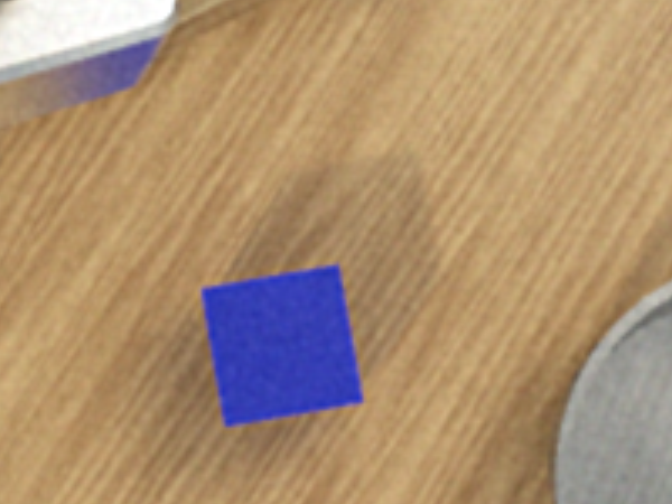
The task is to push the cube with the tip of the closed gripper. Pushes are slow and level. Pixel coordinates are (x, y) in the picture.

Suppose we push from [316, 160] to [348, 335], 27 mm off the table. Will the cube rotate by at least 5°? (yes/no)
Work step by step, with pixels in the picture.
In the picture, it goes mostly down.
The center of mass is at [280, 348].
The push's line passes right of the center of mass.
Pushing down, right of the center of mass, turns it clockwise.
Answer: yes
